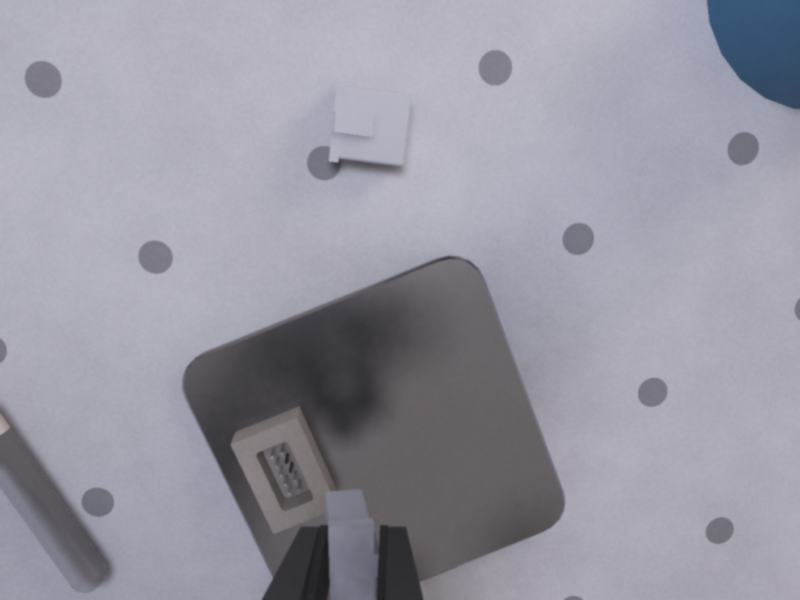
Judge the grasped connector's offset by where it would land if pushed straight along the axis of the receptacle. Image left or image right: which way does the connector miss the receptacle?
Image right
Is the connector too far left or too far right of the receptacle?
right
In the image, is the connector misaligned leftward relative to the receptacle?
No
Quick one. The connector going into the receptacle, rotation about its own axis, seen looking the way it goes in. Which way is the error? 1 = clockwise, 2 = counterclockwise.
1
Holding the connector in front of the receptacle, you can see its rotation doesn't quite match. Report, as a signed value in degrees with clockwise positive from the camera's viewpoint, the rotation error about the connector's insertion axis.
+21 degrees
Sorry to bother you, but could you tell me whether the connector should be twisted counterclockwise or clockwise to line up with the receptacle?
Counterclockwise
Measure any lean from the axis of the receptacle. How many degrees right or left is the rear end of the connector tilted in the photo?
5° right.
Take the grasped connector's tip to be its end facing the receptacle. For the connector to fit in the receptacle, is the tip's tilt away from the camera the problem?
Yes
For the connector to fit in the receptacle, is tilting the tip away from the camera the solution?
No
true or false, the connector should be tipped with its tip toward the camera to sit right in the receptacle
true
